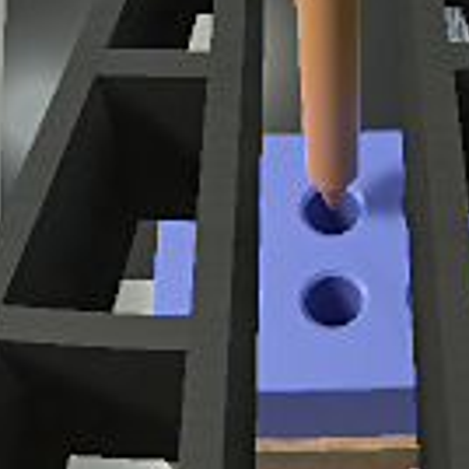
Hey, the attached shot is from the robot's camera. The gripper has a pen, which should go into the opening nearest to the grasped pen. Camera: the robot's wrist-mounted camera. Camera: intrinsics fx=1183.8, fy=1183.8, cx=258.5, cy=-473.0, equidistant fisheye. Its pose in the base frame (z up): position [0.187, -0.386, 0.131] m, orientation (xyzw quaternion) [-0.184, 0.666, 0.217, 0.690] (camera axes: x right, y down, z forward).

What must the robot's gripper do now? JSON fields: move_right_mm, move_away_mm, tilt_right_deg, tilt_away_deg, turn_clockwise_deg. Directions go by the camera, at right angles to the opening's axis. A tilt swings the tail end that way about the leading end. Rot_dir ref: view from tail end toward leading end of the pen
{"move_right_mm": -0.1, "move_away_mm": 1.9, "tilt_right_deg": 0, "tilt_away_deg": -3, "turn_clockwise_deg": 0}
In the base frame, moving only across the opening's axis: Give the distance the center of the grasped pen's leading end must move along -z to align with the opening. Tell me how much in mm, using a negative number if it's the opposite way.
-0.1
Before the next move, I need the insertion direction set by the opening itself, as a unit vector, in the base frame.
[0.00, 1.00, 0.00]
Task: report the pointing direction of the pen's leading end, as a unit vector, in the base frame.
[-0.06, 1.00, 0.00]
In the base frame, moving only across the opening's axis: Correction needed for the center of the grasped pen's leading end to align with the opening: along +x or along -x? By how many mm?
1.9 mm +x
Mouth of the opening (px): (332, 208)
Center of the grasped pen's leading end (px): (333, 208)
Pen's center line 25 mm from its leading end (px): (331, 139)
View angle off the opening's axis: 24.0°
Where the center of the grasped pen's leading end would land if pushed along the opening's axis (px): (333, 217)
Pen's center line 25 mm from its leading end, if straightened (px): (332, 146)
